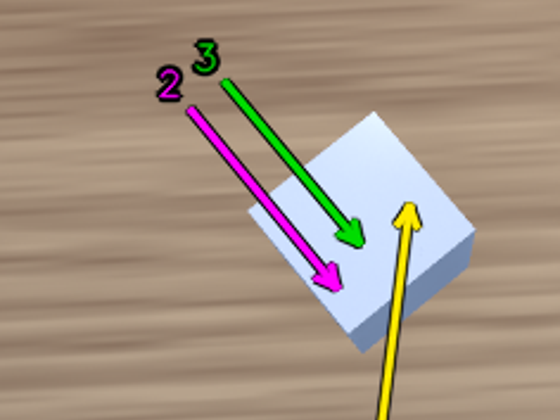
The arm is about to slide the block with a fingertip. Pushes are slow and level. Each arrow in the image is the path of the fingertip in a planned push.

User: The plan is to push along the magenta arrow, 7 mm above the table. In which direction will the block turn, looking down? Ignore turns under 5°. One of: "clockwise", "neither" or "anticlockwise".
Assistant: anticlockwise
